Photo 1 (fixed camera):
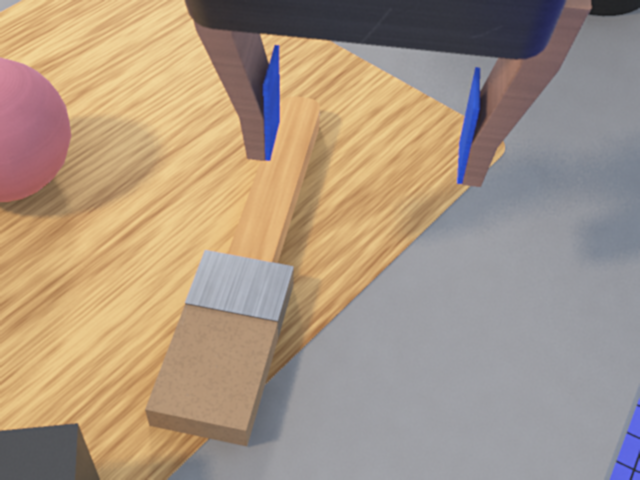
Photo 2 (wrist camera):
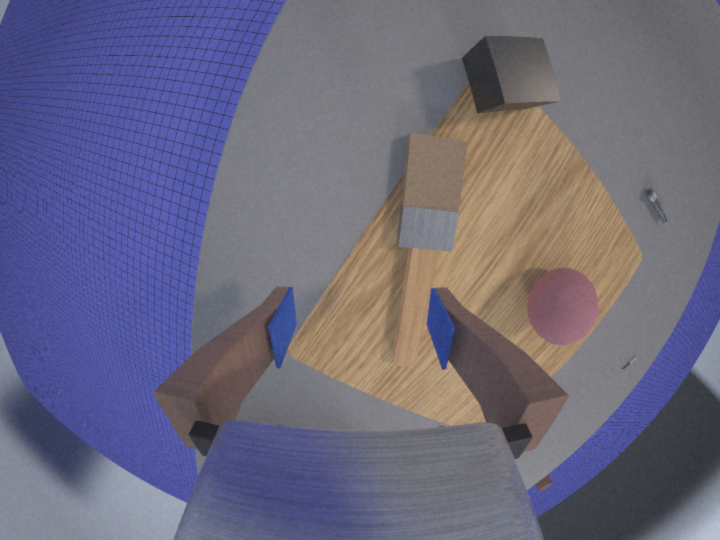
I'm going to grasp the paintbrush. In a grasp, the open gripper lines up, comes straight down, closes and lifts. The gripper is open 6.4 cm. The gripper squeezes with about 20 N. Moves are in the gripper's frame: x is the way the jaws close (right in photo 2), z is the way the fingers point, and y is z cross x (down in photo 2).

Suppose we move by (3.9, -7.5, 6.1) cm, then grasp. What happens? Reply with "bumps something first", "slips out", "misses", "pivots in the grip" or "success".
success

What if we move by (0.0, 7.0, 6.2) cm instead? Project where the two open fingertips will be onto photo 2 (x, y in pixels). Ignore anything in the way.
(320, 345) and (402, 345)

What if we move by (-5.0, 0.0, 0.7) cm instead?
(211, 296) and (325, 299)
